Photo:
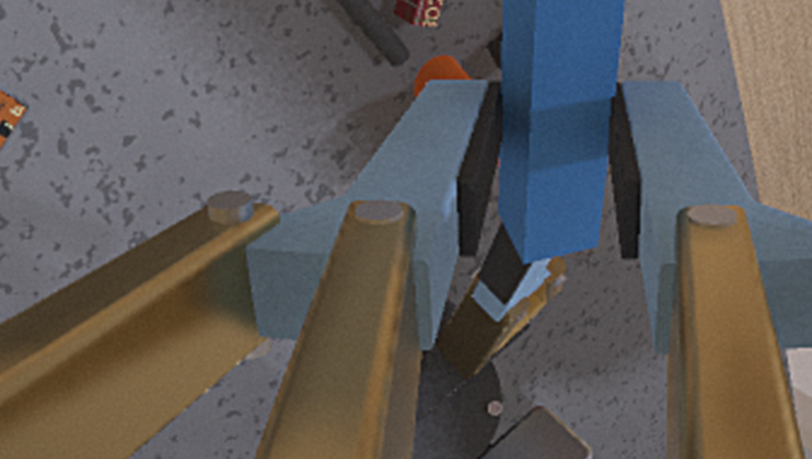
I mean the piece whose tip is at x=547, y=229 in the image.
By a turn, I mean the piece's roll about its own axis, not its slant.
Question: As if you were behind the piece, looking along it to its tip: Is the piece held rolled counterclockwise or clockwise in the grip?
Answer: Counterclockwise

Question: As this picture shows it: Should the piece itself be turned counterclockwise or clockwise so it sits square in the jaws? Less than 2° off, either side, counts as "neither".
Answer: Clockwise
